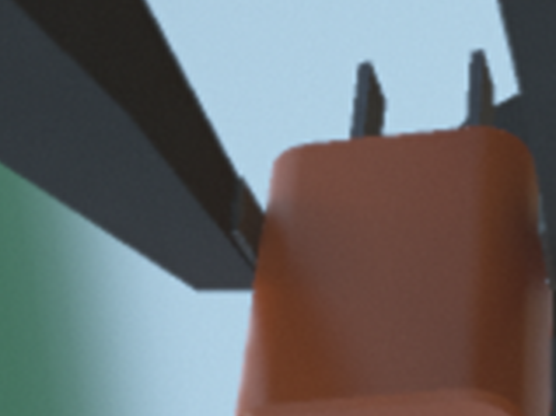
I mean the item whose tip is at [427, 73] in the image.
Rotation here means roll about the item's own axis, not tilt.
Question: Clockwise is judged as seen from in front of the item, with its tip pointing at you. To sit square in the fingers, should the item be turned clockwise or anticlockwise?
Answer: anticlockwise

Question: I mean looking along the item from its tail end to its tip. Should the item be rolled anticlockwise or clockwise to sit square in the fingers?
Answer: clockwise

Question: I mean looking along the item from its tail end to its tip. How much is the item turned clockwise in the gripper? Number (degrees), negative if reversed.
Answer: -7

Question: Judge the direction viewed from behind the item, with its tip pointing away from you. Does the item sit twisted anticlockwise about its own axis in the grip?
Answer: yes
